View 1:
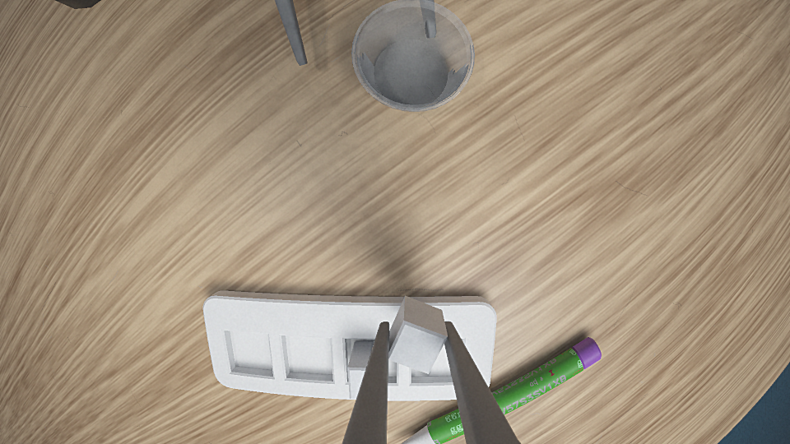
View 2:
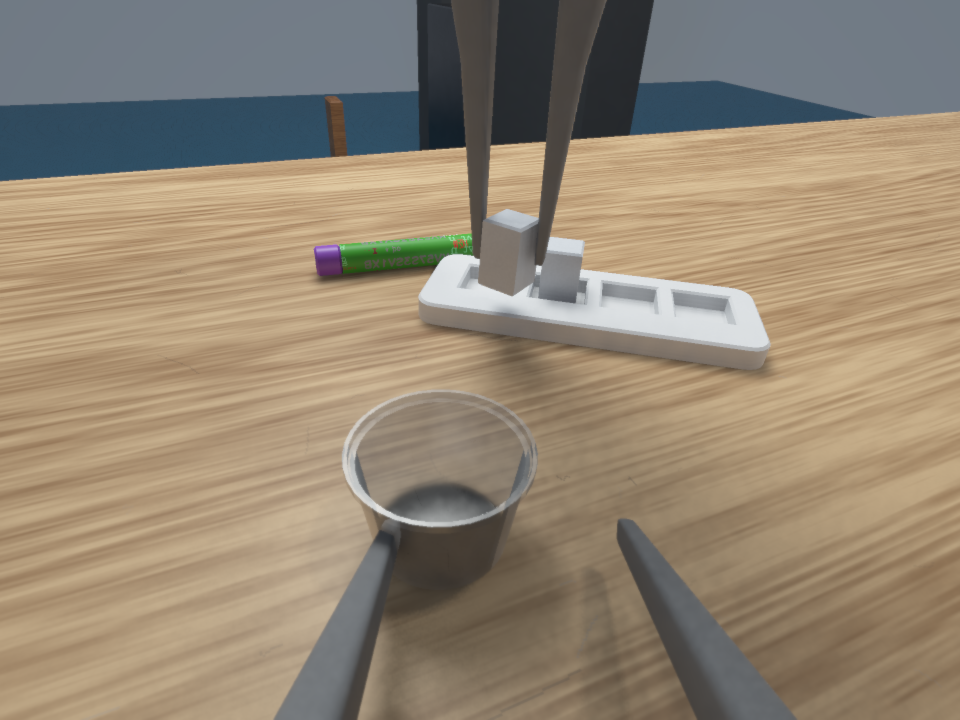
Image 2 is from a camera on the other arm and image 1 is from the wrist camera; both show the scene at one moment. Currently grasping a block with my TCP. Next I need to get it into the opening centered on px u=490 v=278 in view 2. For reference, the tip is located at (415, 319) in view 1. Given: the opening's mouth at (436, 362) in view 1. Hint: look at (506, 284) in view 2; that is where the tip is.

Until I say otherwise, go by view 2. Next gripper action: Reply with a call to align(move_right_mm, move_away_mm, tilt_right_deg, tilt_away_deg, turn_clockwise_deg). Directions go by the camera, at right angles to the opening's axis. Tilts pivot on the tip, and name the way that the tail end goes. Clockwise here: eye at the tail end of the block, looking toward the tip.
align(-6.1, 26.9, -2, -1, -22)
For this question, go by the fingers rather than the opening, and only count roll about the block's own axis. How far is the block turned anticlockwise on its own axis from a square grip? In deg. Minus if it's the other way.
-22
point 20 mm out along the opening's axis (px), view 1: (441, 387)
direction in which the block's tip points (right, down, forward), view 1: [0.04, -0.14, 0.99]
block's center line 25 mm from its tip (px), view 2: (513, 218)
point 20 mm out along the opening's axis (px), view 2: (493, 233)
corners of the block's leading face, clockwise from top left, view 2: (480, 285), (500, 273), (530, 283), (512, 296)
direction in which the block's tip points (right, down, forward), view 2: [-0.07, 0.83, 0.56]
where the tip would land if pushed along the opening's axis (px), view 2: (504, 311)
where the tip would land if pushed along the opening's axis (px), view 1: (414, 308)
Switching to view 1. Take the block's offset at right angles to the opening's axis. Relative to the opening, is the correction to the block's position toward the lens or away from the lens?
Away from the lens
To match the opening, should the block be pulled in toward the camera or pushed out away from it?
Pushed out
